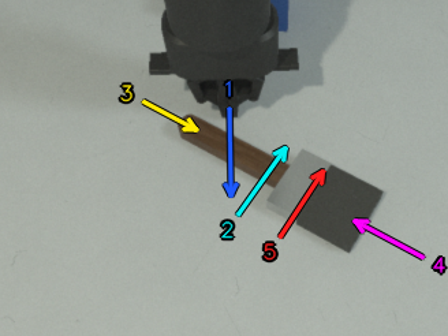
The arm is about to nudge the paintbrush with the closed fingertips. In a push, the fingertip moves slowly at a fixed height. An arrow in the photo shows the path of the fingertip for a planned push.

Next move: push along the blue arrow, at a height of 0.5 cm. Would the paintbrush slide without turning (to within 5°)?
No.
